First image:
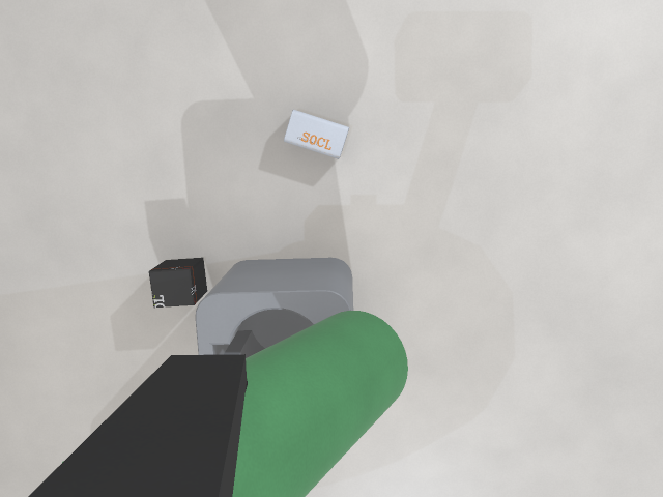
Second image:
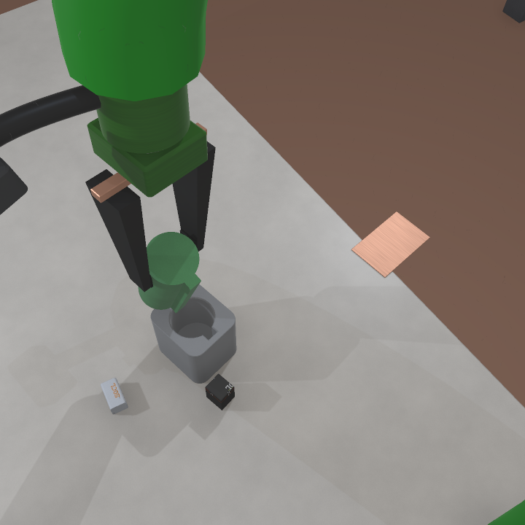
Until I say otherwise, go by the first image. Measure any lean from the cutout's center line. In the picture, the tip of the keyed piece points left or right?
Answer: right

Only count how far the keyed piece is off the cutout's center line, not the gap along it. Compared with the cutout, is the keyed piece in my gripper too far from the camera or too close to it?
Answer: It's too close to the camera.

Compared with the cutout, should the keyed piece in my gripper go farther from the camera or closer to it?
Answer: It should go farther from the camera.

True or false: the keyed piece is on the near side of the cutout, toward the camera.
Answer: True

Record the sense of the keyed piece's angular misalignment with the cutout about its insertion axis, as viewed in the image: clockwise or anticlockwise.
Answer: clockwise

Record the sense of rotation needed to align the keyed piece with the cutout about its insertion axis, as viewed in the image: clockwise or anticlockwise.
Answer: anticlockwise

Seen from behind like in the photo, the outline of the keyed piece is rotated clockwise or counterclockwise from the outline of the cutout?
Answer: clockwise

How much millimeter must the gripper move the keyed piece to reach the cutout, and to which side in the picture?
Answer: 32 mm to the left

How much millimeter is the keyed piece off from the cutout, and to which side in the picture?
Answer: 32 mm to the right
